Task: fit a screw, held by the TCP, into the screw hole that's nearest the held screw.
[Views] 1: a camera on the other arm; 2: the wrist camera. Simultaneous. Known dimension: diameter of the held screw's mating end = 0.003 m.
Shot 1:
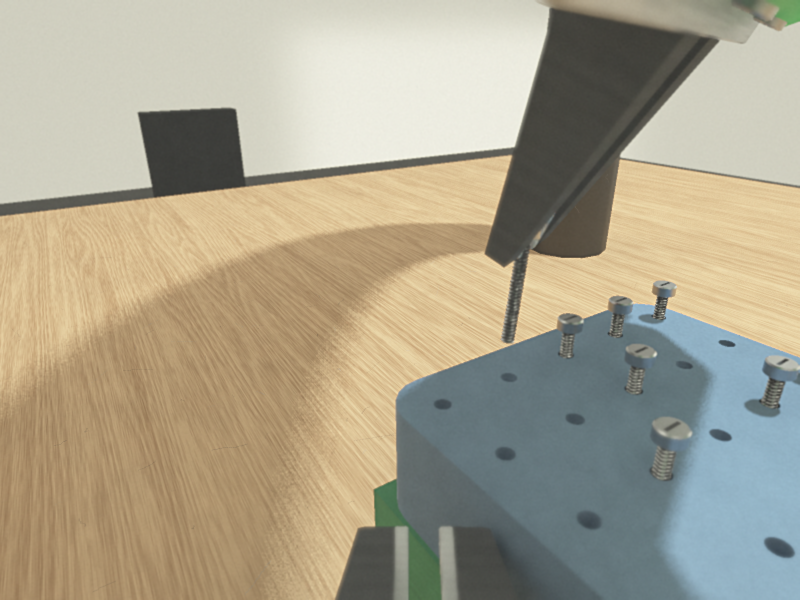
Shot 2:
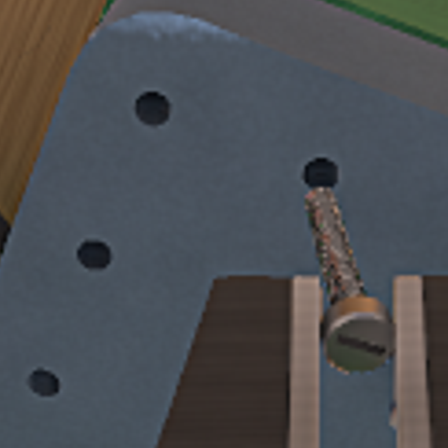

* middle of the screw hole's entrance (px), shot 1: x=509, y=377
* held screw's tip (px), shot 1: x=507, y=341
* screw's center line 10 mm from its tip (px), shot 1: x=514, y=296
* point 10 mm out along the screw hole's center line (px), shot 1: x=512, y=336
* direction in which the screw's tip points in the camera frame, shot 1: [-0.09, 0.94, 0.32]
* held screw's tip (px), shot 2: x=319, y=200
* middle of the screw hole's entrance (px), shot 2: x=321, y=174
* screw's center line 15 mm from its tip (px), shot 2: x=342, y=278
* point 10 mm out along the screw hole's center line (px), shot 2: x=320, y=216
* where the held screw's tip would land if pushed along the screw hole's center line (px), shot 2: x=320, y=165
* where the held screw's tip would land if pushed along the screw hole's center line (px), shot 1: x=504, y=376
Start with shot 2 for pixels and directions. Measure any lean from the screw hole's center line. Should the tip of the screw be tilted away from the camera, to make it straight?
Yes
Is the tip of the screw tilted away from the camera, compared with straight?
No
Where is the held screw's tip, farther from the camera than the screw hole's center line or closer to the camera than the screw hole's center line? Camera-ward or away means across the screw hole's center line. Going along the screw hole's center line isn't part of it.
closer
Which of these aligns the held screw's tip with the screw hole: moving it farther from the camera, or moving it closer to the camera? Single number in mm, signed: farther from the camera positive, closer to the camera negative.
1.0
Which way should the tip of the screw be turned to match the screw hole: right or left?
Right
